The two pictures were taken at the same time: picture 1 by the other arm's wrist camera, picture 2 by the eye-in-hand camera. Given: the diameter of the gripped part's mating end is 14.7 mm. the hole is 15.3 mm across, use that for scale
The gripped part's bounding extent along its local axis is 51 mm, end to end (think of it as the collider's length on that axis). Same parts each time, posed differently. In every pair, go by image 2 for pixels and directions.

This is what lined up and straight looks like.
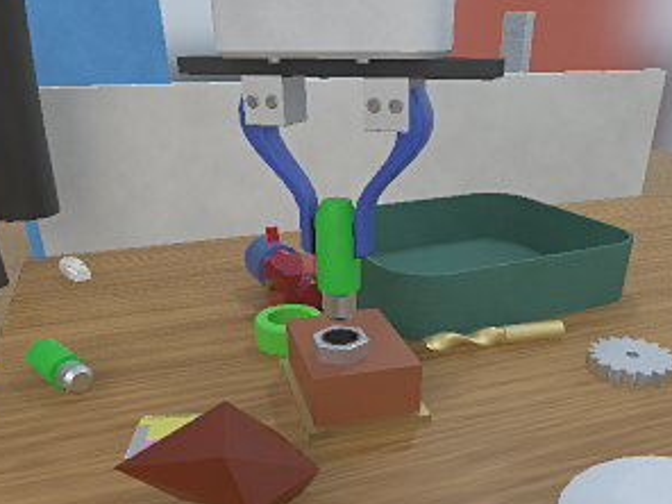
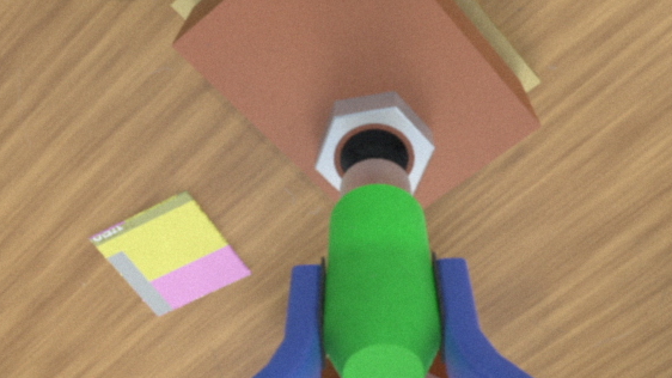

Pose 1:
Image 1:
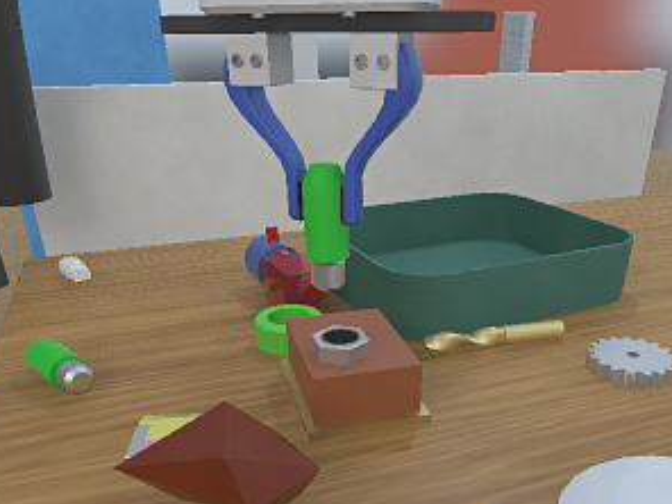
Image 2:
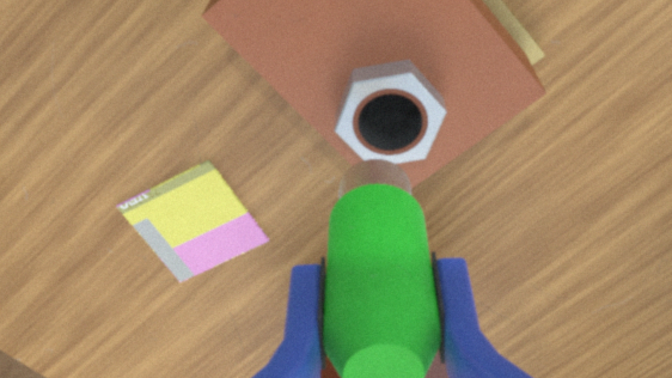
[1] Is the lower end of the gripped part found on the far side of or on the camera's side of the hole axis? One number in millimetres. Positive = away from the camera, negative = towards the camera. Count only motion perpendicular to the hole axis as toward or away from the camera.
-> +1.3

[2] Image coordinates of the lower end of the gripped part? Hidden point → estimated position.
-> [374, 183]

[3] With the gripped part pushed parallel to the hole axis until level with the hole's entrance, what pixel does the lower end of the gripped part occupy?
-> [372, 128]

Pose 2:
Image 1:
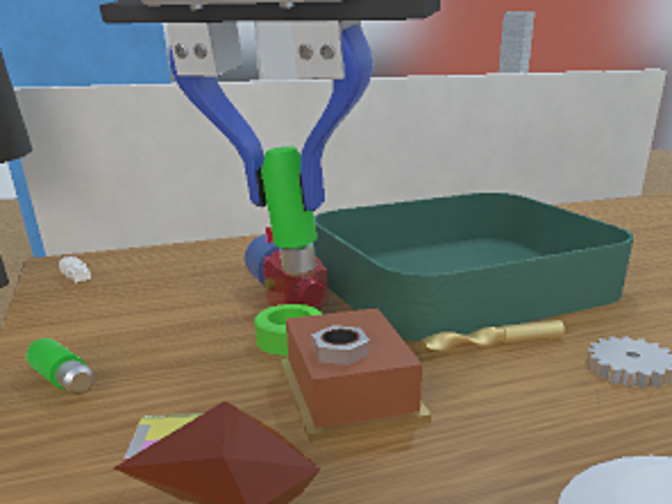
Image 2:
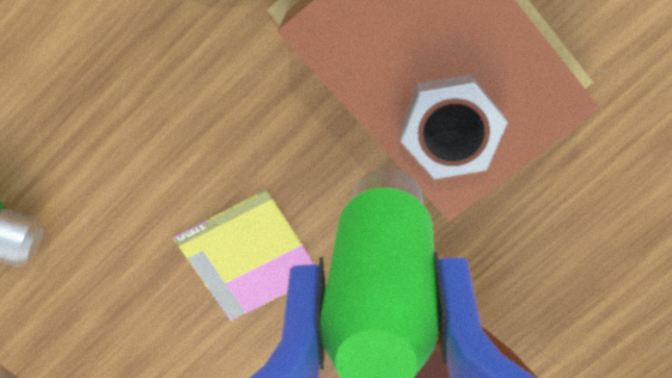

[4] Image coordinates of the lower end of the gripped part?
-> [387, 194]

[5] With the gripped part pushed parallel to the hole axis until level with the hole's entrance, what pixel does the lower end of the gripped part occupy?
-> [383, 143]

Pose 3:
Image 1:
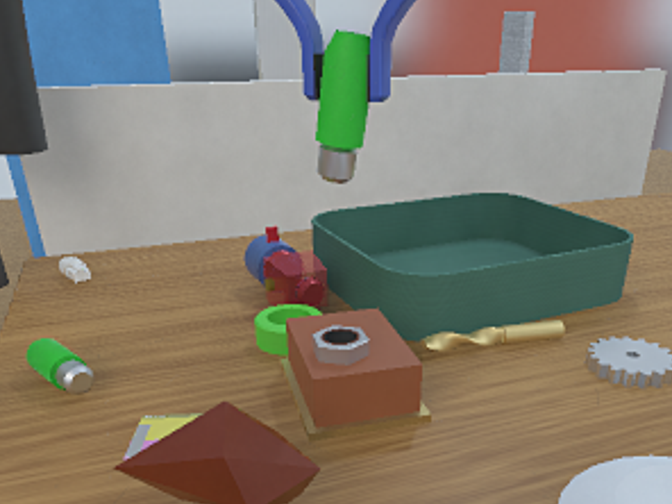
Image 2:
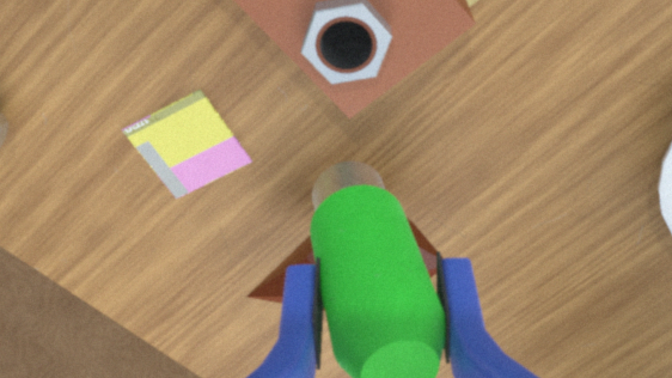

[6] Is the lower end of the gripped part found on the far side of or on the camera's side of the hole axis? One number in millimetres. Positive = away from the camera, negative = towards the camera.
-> +2.3

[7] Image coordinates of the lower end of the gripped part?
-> [346, 186]

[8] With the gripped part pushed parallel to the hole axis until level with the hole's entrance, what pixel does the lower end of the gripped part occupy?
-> [348, 52]

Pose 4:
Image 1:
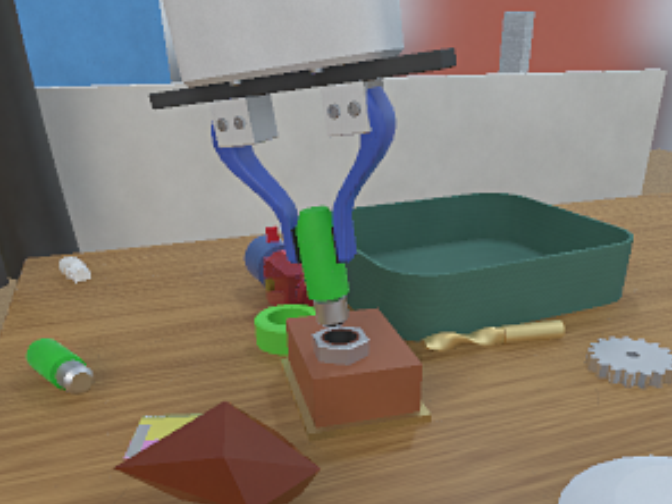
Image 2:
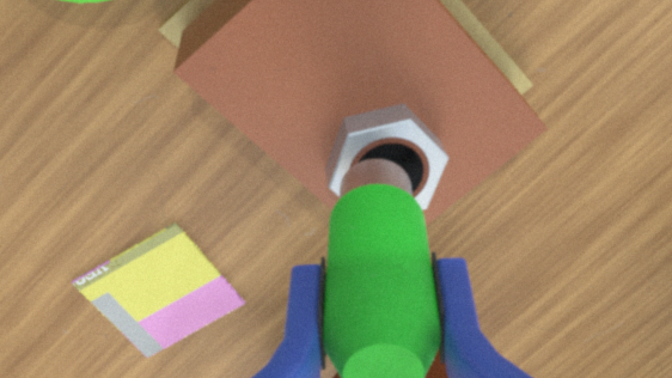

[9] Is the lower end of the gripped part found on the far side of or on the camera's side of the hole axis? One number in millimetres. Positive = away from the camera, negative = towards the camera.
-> -2.3

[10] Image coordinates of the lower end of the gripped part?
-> [375, 183]

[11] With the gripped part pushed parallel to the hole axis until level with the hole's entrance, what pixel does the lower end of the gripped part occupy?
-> [371, 169]

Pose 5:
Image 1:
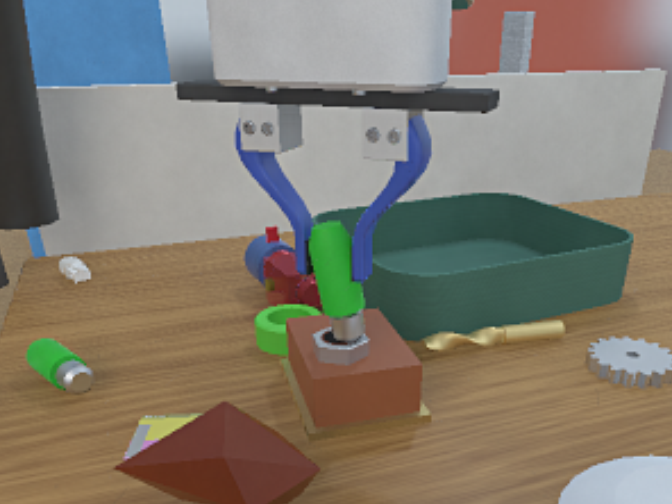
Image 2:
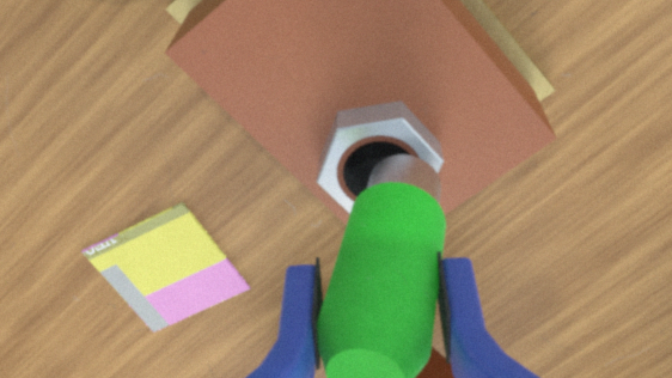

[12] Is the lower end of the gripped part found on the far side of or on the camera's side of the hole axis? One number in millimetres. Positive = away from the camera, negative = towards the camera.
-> +1.2

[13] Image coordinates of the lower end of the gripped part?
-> [406, 178]

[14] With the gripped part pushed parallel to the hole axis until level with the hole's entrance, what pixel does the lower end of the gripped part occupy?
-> [406, 175]
